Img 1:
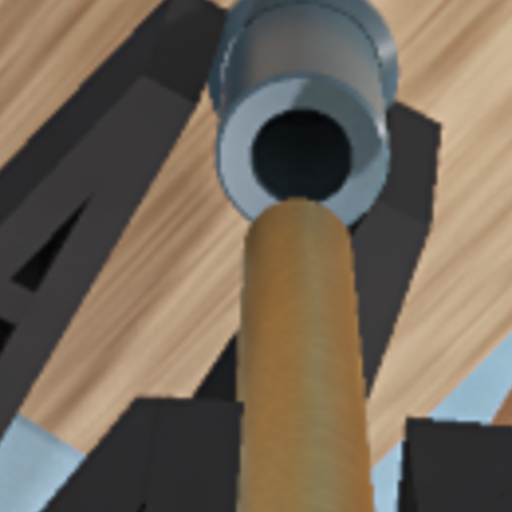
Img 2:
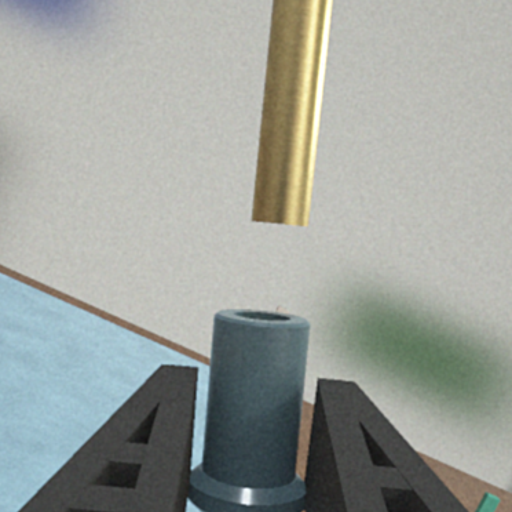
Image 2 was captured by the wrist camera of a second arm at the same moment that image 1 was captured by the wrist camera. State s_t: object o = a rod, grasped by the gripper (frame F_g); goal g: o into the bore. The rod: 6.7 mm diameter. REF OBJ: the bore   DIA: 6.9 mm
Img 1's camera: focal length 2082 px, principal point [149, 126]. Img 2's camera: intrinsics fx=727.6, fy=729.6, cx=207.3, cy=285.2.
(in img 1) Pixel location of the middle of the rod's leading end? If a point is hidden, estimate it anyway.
[297, 250]
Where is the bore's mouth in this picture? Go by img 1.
[301, 157]
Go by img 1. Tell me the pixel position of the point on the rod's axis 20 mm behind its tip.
[299, 383]
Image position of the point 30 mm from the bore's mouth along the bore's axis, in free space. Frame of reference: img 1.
[299, 333]
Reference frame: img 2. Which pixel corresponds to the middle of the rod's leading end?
[279, 224]
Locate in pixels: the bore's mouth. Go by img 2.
[262, 316]
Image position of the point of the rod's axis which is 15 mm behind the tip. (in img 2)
[293, 92]
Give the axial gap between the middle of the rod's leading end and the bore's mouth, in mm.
11
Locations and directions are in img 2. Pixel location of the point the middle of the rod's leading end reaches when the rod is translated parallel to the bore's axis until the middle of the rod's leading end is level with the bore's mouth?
[270, 319]
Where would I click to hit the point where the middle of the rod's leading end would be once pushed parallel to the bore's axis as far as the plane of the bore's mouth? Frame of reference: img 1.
[297, 191]
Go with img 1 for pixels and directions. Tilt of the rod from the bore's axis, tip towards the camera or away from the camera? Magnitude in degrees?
0°
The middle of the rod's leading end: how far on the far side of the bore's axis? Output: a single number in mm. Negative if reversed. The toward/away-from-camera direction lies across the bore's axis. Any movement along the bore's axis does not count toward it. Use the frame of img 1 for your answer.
2
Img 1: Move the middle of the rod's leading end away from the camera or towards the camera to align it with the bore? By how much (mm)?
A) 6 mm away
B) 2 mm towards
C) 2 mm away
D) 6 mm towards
B
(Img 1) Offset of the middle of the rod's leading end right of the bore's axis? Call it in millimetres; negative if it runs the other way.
0
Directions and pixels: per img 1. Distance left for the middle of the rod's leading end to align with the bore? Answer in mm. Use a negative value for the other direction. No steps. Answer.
0
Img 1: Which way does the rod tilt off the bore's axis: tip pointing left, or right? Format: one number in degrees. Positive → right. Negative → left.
-1
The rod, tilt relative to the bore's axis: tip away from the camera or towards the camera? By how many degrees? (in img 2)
0°
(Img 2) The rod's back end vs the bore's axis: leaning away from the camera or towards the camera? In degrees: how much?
0°
